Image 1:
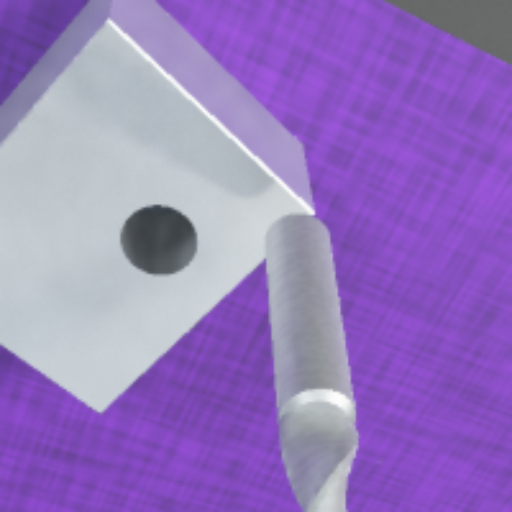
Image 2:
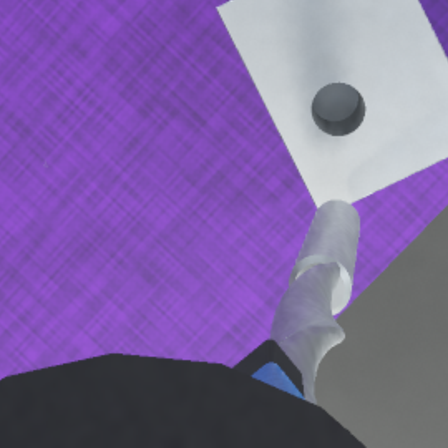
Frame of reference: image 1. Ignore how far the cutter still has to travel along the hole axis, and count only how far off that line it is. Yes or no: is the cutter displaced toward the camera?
Yes

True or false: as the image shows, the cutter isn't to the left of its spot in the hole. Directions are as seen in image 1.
True

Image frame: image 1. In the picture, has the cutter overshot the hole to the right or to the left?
It has overshot to the right.

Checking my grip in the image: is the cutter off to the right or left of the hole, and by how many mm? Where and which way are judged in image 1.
Right, 27.4 mm

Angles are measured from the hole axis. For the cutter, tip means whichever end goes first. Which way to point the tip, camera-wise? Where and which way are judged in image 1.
Away from the camera.

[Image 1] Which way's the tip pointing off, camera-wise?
Toward the camera.

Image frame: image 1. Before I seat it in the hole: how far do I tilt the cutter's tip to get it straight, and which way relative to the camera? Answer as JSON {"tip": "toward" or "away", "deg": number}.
{"tip": "away", "deg": 7}
